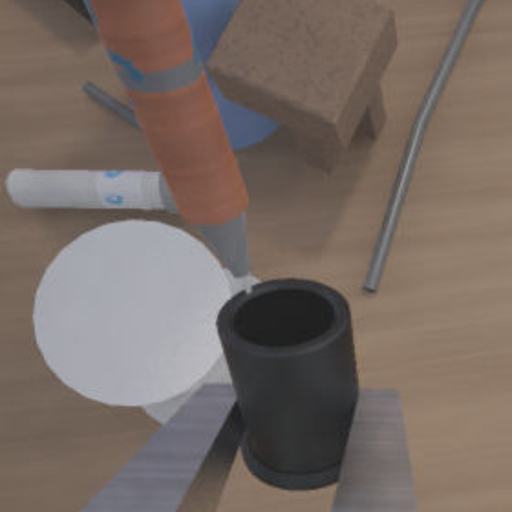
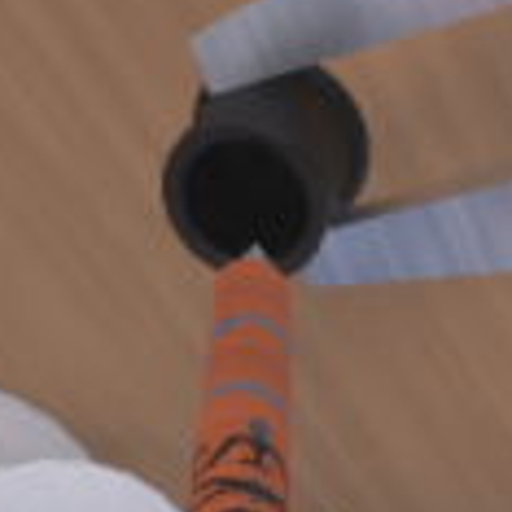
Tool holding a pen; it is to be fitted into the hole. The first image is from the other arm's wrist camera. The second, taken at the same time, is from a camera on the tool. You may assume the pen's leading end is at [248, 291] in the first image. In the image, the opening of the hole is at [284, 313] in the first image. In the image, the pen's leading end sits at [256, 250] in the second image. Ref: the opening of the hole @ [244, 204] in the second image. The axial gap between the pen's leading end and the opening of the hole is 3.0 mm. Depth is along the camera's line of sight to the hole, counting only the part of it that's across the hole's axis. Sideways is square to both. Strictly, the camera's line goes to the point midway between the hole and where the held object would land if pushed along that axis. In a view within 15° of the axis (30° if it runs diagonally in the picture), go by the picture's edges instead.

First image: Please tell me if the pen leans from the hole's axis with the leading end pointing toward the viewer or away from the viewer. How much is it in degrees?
Away, 6°

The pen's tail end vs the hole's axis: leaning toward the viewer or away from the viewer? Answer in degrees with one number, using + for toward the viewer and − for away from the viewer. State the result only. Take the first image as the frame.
6

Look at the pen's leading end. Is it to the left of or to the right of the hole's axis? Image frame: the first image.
Left

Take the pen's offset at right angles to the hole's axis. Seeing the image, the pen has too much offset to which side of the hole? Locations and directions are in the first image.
The left

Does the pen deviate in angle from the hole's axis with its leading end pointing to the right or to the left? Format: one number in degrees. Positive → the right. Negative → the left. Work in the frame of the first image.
6
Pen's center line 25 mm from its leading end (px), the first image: [166, 84]
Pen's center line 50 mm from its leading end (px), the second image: [240, 477]
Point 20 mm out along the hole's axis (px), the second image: [203, 271]
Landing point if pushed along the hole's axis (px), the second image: [261, 240]
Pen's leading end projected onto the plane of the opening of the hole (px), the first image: [253, 311]
